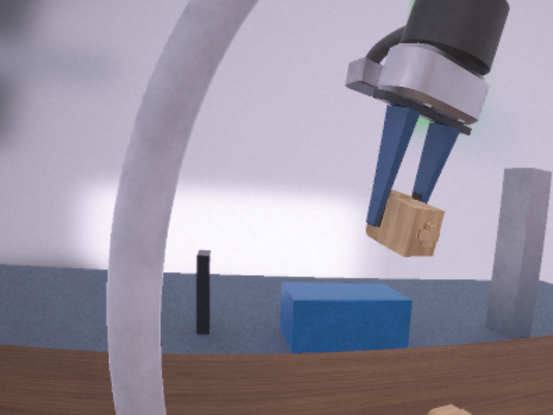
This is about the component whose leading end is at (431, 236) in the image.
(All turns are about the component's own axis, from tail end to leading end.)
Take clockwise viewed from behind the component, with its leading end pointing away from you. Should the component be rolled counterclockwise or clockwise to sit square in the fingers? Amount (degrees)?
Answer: 4 degrees counterclockwise

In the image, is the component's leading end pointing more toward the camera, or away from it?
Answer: Toward
